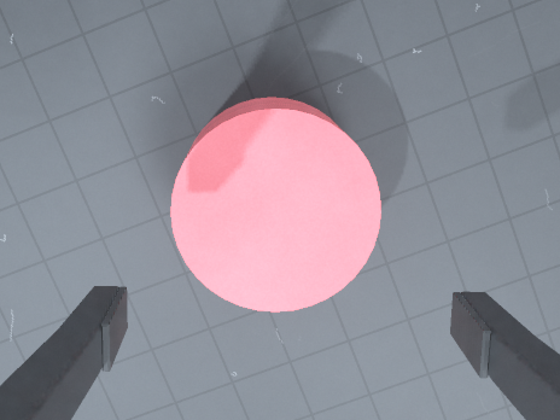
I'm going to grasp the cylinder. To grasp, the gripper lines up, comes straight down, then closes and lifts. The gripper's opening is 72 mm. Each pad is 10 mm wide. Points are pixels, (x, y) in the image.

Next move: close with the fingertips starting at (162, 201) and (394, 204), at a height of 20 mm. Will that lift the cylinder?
Yes
